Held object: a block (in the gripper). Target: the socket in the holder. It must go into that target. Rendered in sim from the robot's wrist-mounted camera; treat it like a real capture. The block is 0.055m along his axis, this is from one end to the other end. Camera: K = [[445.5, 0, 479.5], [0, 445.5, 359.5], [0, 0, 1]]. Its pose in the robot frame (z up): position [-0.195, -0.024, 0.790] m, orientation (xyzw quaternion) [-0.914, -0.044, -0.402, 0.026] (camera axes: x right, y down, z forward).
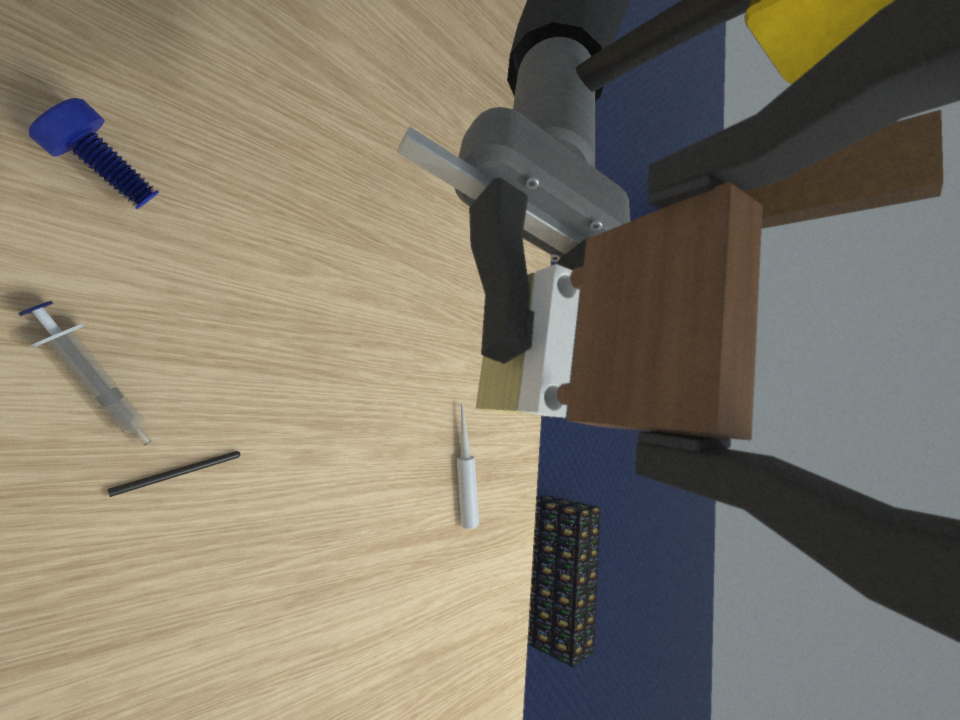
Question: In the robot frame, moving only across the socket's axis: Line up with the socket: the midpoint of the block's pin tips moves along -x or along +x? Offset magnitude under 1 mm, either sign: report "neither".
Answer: neither
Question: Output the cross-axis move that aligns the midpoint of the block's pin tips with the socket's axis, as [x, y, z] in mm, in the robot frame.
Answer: [0.1, -1.0, 0.0]
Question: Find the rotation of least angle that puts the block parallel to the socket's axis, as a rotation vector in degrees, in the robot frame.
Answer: [0, 0, 0]
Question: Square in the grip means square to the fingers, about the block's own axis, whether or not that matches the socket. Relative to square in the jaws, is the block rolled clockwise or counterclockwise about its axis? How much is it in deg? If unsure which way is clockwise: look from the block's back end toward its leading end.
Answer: clockwise, 7 degrees
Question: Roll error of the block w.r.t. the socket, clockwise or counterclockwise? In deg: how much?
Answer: 0 degrees
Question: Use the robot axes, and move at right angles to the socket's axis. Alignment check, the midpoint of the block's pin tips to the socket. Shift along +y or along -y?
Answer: -y
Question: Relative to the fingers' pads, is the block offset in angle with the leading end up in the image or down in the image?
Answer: down
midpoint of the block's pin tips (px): (570, 335)
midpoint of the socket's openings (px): (560, 340)
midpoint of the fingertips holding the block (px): (660, 320)
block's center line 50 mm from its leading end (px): (720, 313)
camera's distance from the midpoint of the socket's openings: 15.2 cm
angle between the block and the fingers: 6 degrees
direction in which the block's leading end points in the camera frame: [-0.52, 0.06, 0.85]
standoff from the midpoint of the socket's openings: 4.8 mm
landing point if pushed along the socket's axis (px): (560, 337)
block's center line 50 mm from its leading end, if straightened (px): (720, 312)
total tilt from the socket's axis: 0 degrees
